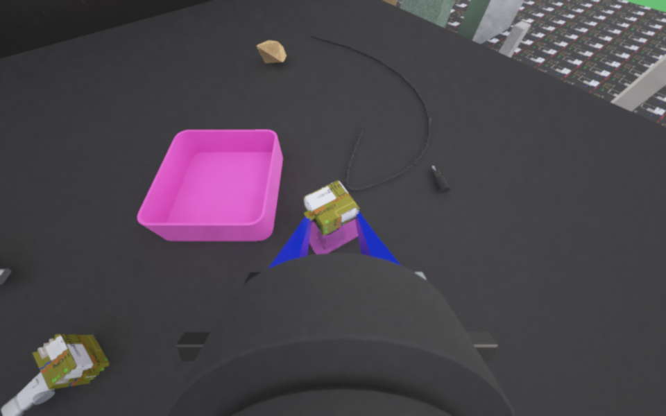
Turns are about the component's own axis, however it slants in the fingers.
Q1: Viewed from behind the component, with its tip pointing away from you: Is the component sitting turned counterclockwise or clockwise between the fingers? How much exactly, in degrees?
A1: counterclockwise, 31°
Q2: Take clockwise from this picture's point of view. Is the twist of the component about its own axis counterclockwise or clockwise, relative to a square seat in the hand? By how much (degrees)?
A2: counterclockwise, 31°
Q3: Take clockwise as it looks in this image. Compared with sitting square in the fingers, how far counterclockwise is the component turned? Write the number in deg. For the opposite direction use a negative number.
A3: 31
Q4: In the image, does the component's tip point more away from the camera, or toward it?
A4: away
